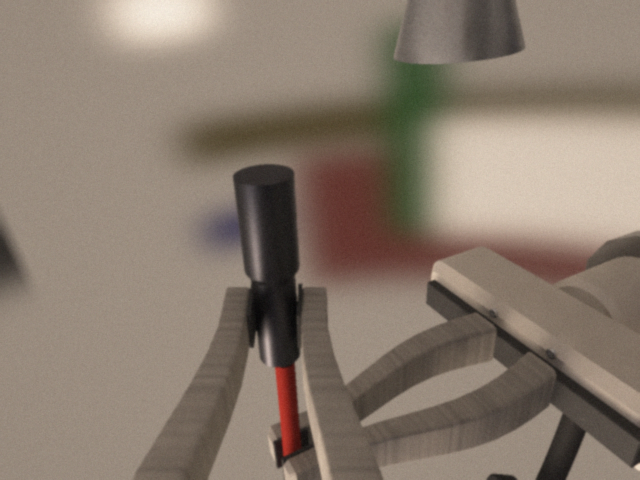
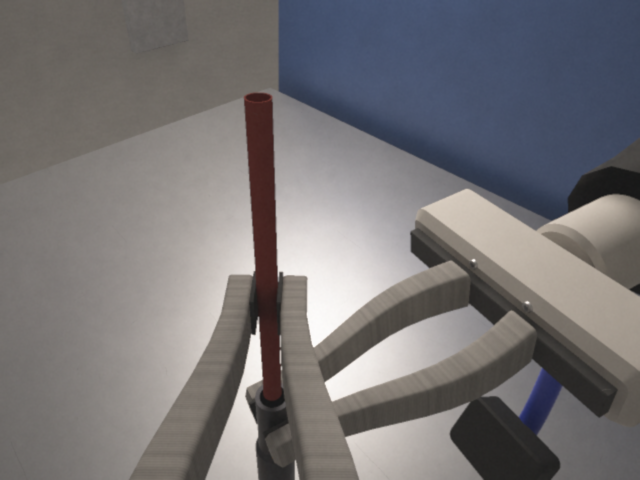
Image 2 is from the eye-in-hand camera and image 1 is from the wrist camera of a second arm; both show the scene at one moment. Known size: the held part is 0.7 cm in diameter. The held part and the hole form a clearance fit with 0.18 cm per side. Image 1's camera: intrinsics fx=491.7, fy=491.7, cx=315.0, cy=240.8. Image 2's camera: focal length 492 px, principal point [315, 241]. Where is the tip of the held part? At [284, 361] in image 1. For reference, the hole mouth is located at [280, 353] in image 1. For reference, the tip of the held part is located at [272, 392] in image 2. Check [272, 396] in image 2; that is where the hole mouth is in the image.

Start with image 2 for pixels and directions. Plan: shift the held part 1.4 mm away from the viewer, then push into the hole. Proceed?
Yes. It's already straight, so go ahead.
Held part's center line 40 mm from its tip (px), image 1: [291, 442]
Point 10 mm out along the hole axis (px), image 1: [282, 375]
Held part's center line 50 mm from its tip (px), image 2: [267, 295]
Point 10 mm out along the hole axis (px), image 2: [272, 379]
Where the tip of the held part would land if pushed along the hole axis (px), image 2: [272, 399]
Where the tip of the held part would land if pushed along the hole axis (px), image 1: [283, 352]

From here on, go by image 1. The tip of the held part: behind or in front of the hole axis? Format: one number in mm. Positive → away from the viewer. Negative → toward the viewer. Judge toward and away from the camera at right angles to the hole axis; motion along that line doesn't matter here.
0.5
